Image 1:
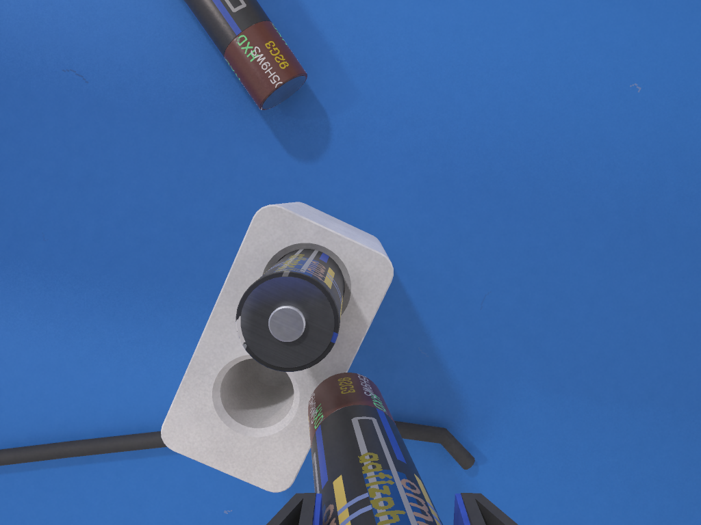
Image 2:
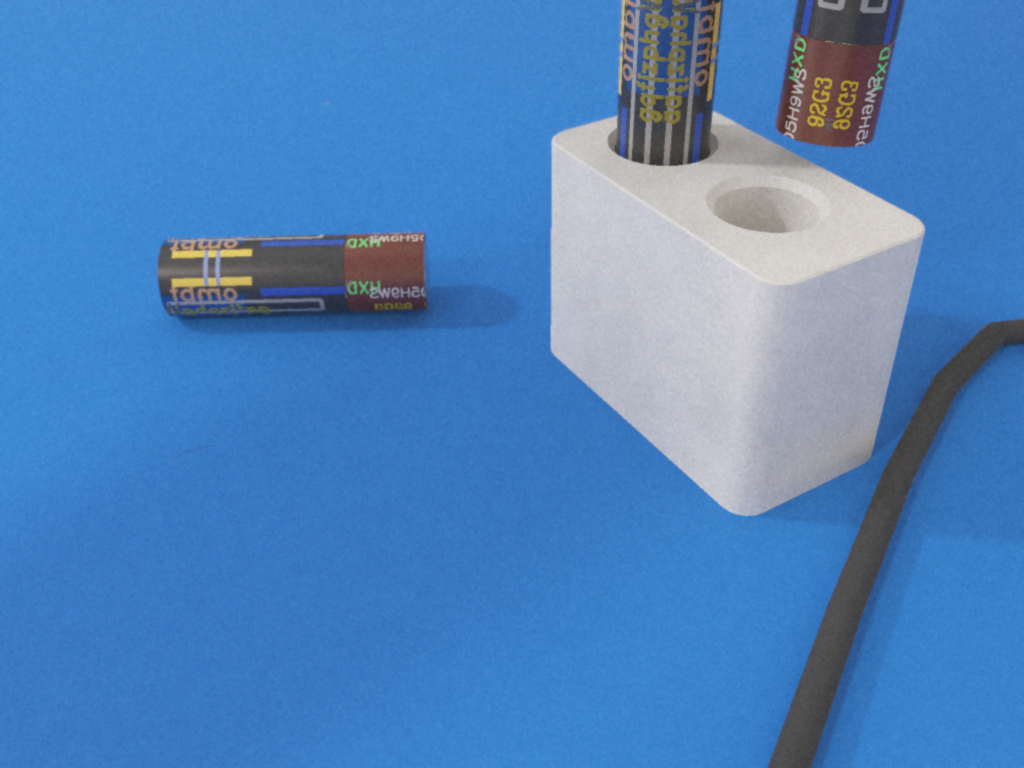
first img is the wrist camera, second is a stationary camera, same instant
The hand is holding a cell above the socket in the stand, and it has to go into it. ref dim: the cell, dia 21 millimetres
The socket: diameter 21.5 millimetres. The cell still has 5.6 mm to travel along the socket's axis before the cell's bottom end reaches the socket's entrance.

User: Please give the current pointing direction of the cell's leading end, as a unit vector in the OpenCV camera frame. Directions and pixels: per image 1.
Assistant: [-0.13, -0.14, 0.98]

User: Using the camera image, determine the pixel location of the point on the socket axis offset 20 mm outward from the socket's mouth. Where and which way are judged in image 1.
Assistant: [239, 430]

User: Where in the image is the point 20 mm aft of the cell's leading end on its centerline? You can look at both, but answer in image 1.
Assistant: [355, 445]

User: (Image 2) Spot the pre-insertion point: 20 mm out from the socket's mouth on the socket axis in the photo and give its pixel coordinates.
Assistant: [780, 109]

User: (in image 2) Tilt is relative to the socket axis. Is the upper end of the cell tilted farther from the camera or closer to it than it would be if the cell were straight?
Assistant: farther

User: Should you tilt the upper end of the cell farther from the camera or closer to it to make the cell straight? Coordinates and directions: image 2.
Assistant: closer

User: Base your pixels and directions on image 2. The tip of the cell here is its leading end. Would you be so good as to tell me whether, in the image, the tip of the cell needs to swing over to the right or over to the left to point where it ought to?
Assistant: It needs to swing 2° over to the right.

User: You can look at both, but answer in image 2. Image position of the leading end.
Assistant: [823, 132]

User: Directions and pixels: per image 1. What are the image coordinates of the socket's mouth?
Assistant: [255, 396]

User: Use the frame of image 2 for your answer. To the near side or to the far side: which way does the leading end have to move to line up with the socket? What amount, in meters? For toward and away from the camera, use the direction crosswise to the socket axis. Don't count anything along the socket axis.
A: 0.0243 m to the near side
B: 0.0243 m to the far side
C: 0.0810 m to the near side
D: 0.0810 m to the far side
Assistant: A

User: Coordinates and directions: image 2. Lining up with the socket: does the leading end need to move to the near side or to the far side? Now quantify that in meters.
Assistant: 0.0243 m to the near side

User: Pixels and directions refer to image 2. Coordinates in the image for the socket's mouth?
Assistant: [767, 202]

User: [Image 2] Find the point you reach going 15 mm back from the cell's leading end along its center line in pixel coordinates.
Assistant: [837, 62]

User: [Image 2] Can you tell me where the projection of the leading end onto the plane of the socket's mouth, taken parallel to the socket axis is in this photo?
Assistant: [819, 156]

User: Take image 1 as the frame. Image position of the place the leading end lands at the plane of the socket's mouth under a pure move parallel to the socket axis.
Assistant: [346, 399]

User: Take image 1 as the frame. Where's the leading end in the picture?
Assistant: [345, 408]

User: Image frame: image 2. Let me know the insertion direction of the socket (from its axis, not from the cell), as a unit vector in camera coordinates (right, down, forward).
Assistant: [0.02, 0.80, 0.61]
